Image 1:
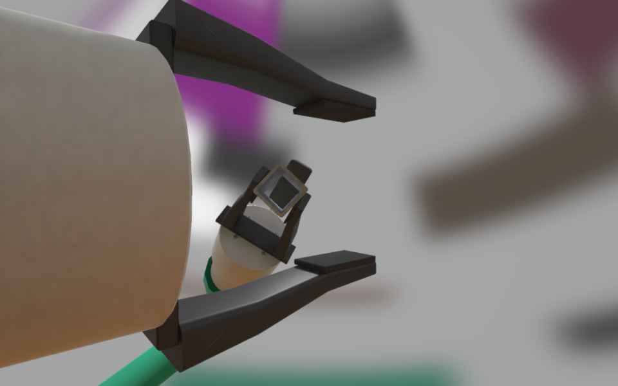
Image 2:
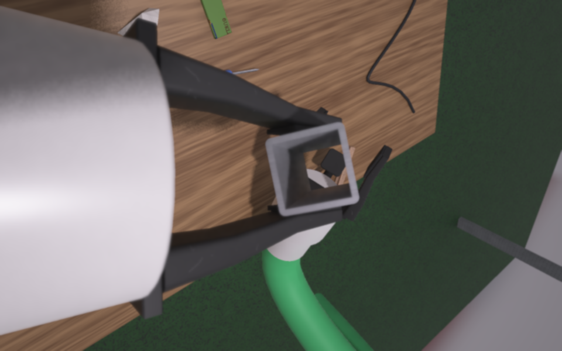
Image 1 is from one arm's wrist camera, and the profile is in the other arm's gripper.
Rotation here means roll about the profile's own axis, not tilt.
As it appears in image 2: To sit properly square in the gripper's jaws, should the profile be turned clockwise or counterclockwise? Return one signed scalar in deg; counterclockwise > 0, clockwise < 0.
-11
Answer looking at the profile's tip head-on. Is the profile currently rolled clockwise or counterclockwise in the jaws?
clockwise
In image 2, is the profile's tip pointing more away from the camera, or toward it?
away
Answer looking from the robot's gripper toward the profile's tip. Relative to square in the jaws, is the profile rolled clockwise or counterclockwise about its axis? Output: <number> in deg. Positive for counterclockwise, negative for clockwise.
+11
